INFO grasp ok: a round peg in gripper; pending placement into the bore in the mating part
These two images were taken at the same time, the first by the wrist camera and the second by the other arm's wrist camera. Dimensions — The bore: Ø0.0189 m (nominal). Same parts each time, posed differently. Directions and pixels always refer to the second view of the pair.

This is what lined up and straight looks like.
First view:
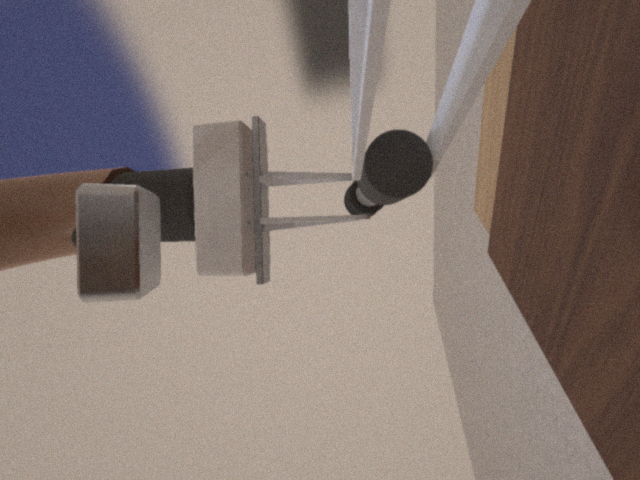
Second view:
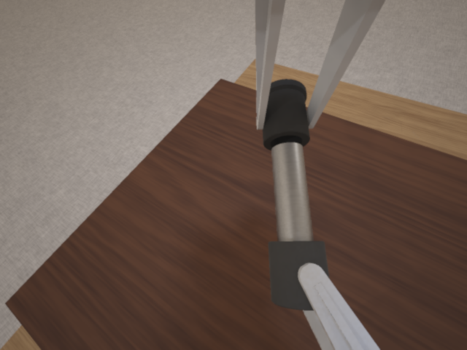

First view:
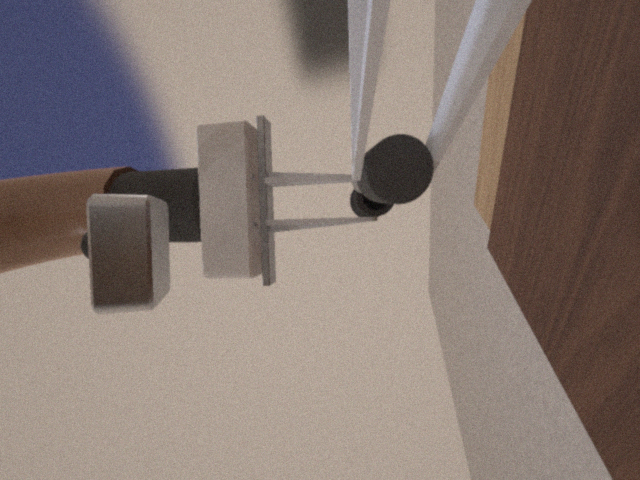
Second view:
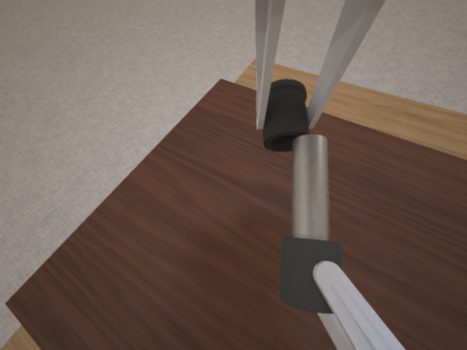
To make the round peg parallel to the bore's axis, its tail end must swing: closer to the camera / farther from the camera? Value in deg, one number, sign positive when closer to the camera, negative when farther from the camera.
0
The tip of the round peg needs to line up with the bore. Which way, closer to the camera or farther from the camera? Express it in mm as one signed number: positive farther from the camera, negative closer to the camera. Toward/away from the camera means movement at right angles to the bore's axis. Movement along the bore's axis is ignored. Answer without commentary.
5
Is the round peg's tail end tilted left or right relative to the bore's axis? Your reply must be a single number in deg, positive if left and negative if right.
6
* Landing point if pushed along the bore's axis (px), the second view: (308, 135)
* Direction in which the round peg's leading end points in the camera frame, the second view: [0.10, -0.96, 0.27]
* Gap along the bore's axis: 4 mm

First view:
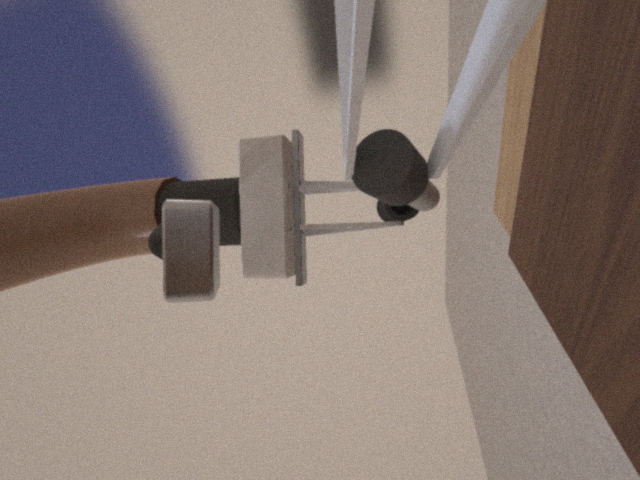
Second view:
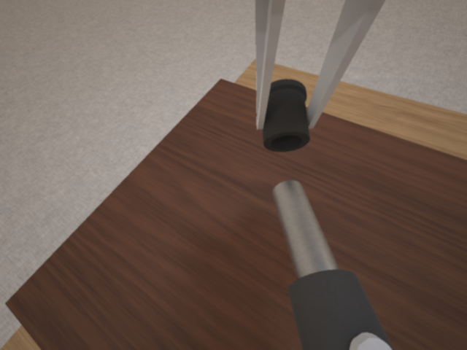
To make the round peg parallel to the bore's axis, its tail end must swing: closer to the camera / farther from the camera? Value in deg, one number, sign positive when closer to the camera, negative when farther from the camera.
-28
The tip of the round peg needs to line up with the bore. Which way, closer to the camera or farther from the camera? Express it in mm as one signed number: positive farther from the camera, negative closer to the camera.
-7
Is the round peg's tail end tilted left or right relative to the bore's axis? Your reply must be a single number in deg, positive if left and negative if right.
-12
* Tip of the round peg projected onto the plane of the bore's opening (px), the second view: (283, 148)
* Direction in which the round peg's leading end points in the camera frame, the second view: [-0.08, -0.67, 0.74]
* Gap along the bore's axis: 28 mm

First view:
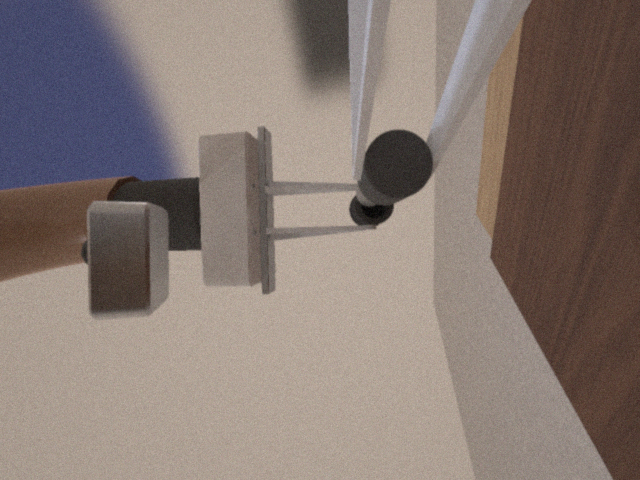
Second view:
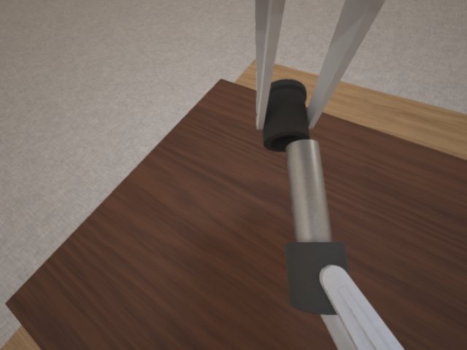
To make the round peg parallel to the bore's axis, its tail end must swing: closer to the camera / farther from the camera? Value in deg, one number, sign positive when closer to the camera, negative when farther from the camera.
0
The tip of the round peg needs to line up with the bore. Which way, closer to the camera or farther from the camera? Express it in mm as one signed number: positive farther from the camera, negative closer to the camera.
2
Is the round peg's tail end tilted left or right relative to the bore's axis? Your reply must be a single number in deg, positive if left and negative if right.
0
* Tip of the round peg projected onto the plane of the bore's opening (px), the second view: (301, 139)
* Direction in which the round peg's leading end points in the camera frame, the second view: [-0.01, -0.95, 0.31]
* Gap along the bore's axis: 5 mm
